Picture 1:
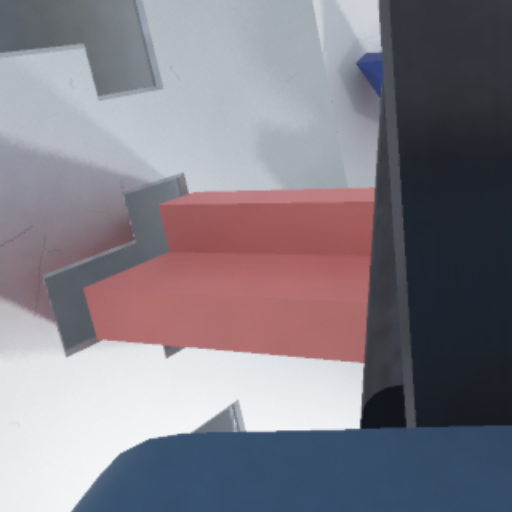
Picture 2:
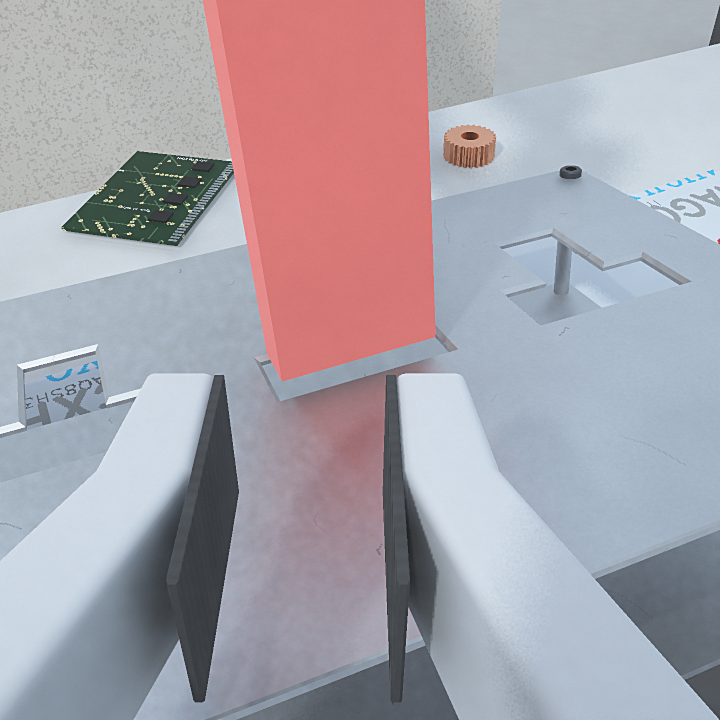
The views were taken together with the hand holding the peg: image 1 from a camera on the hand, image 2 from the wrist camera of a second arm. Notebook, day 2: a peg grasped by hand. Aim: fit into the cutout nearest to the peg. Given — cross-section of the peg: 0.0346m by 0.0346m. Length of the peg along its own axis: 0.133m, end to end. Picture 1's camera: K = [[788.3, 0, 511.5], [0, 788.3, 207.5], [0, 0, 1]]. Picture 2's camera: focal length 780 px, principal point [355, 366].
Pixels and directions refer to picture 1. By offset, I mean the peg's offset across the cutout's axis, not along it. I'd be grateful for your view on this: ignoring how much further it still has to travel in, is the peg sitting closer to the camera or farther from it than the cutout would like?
farther
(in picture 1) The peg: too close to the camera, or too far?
Too far
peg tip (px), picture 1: [155, 284]
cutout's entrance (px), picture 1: [135, 281]
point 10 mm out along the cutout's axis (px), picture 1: [167, 282]
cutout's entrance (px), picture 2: [337, 328]
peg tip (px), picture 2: [333, 320]
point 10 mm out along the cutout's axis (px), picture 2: [333, 291]
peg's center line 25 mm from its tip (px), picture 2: [320, 218]
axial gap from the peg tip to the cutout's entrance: 4 mm
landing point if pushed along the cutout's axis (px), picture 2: [334, 334]
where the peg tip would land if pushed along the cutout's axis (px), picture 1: [144, 283]
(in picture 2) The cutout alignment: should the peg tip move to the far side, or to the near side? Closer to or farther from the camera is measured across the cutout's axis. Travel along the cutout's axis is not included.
far side
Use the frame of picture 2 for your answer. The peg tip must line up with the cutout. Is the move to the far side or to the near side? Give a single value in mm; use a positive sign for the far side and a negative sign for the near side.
2
